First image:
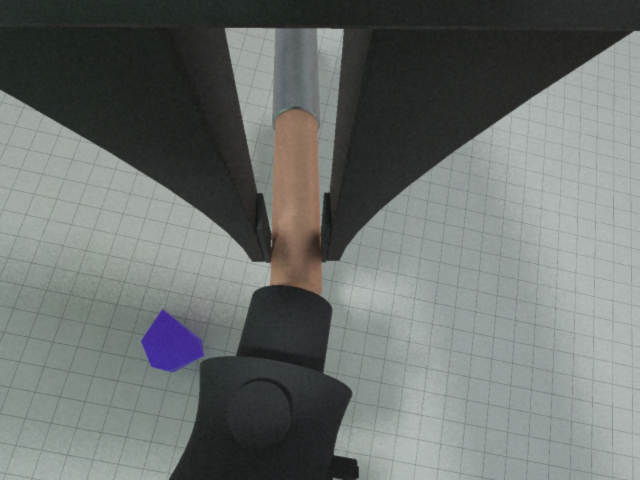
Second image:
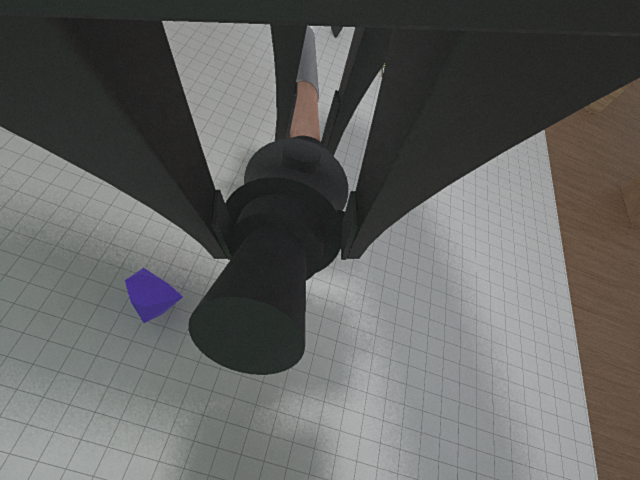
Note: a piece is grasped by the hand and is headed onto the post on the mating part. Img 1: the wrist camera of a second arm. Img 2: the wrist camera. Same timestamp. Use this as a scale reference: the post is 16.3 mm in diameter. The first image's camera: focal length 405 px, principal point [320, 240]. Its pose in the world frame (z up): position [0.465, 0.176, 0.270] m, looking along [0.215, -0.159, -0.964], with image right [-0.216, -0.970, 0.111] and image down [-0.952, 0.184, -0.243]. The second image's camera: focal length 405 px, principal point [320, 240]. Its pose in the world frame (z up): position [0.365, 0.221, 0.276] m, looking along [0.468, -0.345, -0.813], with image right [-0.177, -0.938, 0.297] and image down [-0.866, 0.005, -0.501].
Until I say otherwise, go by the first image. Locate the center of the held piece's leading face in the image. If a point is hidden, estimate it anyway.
[292, 303]
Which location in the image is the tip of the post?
[296, 291]
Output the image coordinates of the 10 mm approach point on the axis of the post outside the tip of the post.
[296, 323]
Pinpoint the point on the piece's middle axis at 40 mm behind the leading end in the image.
[260, 459]
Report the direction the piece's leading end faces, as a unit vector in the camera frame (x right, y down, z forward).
[0.15, -0.83, 0.54]
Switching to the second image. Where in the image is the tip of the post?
[303, 166]
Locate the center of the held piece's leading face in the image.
[304, 161]
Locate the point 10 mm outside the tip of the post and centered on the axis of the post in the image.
[303, 180]
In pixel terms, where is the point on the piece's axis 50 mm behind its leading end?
[281, 231]
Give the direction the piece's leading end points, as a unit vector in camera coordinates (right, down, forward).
[0.12, -0.60, 0.79]
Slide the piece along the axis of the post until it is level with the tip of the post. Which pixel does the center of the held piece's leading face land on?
[304, 153]
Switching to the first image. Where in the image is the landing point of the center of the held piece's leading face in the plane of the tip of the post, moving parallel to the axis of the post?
[292, 283]
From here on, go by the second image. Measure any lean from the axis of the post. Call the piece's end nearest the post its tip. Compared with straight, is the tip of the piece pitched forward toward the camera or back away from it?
The tip is pitched back away from the camera.
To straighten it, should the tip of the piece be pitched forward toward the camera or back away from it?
The tip should be pitched forward toward the camera.
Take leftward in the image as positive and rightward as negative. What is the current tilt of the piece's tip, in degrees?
-9.0°
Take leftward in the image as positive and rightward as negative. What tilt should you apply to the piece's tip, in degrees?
9.0°
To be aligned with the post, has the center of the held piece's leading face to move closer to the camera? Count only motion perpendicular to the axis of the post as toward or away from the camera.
No
